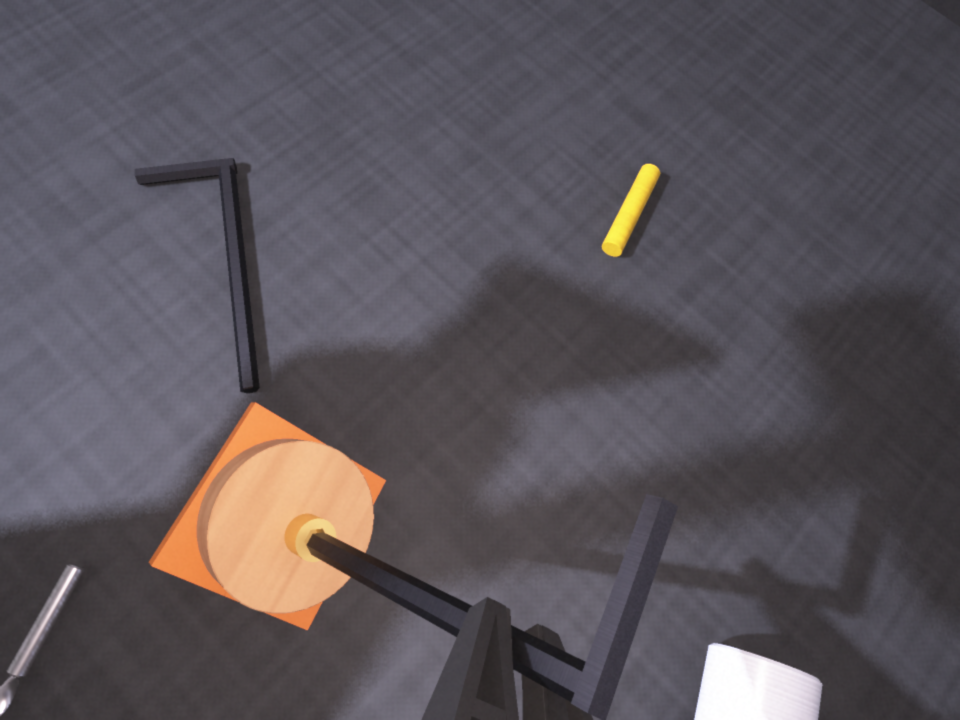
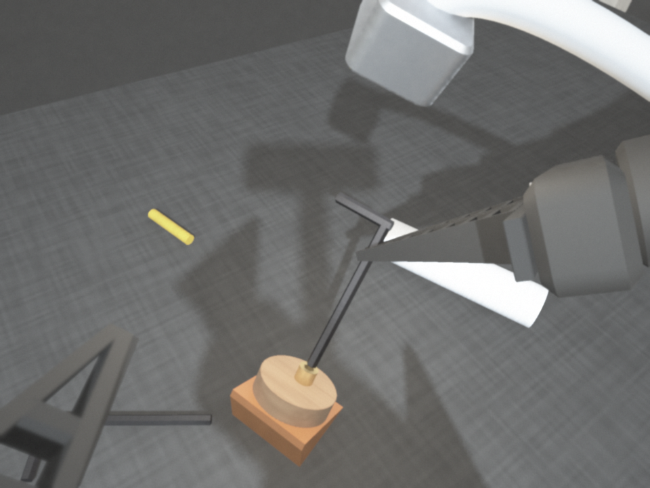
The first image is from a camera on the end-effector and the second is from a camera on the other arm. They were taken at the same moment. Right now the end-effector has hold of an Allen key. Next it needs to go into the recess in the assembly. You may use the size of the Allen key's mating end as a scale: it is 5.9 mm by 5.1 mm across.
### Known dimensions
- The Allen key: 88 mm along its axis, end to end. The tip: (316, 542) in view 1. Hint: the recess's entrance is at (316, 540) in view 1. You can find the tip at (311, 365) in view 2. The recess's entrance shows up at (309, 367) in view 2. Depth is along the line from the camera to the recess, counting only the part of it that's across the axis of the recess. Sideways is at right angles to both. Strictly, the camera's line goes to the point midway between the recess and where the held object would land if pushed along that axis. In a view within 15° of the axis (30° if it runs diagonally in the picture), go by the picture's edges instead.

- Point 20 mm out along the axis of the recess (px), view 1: (349, 557)
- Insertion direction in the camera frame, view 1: [-0.59, 0.05, 0.81]
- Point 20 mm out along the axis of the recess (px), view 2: (323, 336)
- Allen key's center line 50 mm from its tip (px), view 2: (354, 283)
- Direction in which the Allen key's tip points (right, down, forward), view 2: [-0.45, 0.88, 0.16]
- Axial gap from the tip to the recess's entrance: 2 mm
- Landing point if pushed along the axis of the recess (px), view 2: (309, 368)
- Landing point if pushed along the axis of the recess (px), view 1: (313, 541)

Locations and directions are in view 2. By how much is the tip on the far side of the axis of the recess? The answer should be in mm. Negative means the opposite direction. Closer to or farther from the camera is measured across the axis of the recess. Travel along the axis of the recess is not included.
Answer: -1

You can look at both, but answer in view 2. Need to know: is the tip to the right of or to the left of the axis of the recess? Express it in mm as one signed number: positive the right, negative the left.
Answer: 0

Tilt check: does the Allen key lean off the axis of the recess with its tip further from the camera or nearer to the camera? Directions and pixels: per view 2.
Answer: Nearer

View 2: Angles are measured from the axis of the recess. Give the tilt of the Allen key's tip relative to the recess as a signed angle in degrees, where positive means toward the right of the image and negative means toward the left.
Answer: -2°

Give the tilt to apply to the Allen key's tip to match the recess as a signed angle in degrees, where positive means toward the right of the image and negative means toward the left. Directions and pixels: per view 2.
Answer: +2°

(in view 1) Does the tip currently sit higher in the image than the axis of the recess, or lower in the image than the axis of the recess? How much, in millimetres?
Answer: Lower, 1 mm
